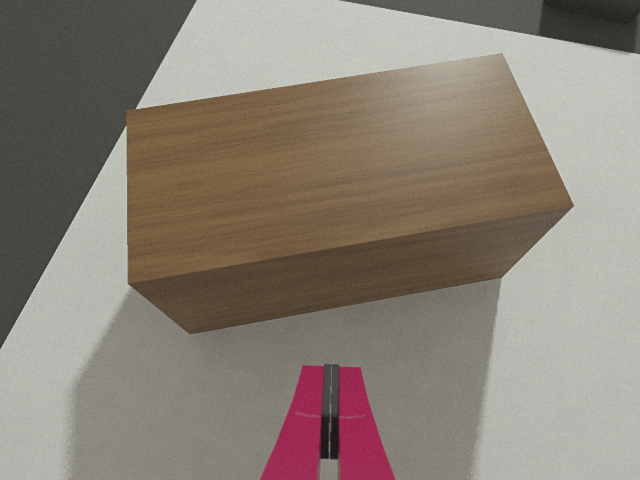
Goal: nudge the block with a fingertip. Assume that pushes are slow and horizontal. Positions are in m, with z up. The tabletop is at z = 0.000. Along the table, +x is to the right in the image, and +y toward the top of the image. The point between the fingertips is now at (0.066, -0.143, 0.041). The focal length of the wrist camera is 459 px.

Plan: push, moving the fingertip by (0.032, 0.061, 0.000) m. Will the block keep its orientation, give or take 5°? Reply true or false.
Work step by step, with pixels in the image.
The push goes from (331, 383) to (425, 196).
In the image, it goes mostly up.
The center of mass is at (335, 203). Projected to the push's height, it's at (335, 189).
The push's line passes right of the center of mass.
Pushing up, right of the center of mass, turns it counterclockwise.
Answer: false
